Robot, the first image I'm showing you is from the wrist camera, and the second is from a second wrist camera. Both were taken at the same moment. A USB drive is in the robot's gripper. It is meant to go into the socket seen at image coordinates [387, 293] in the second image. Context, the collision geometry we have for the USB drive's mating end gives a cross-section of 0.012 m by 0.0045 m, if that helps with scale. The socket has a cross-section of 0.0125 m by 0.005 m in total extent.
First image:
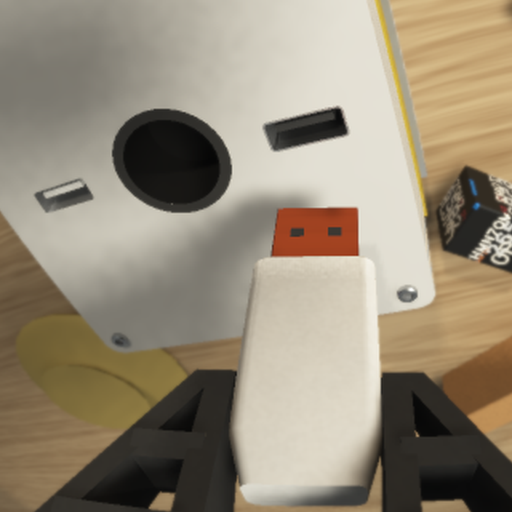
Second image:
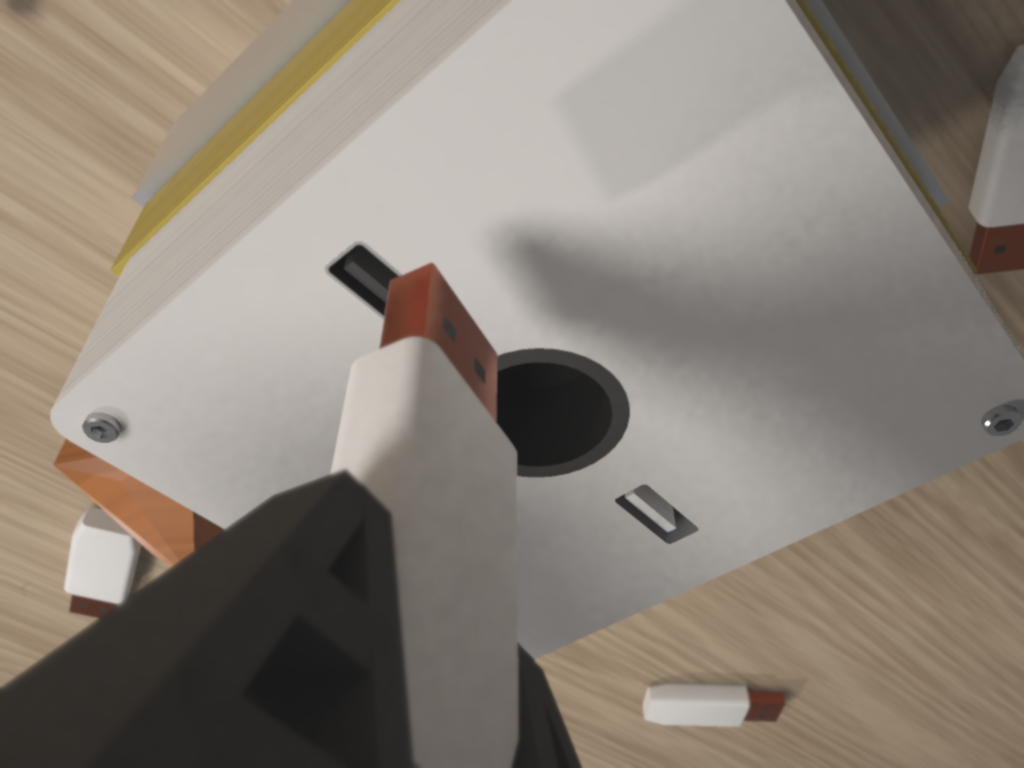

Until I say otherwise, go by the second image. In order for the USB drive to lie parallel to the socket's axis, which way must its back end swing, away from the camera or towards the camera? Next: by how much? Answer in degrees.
away, 1°
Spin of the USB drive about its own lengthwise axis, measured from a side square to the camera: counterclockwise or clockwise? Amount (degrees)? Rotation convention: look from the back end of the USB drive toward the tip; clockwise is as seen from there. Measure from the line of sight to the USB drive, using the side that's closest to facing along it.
counterclockwise, 34°
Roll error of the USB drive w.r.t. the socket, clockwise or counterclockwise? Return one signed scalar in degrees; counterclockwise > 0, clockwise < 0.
-14
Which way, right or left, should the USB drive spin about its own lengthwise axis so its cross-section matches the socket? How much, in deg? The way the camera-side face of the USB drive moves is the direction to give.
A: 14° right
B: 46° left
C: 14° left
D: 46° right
C
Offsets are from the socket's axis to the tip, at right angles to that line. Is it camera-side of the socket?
Yes.
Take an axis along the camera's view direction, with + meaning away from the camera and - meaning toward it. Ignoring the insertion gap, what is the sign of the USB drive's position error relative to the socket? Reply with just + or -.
-
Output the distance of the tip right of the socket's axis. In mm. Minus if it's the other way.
+5.8
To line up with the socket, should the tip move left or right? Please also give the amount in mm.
left, 5.8 mm
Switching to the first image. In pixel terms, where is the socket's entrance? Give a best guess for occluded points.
[305, 129]
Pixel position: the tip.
[318, 218]
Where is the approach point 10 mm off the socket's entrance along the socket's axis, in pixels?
[300, 164]
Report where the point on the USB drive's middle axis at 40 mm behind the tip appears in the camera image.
[305, 467]
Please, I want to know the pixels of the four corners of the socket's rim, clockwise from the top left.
[263, 125], [340, 106], [348, 134], [273, 151]
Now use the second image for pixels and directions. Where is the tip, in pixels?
[445, 317]
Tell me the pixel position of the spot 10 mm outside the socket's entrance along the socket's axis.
[377, 357]
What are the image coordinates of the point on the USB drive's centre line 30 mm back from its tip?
[421, 599]
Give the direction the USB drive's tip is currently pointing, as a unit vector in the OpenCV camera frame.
[0.00, -0.68, 0.74]
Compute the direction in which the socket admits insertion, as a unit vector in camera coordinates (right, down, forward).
[0.00, -0.69, 0.73]
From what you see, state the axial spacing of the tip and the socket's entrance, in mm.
11.4 mm
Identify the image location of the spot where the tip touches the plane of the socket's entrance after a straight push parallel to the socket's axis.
[451, 245]
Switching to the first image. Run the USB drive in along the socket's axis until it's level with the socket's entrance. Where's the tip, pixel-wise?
[321, 175]
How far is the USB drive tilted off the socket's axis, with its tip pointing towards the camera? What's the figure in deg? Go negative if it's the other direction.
0
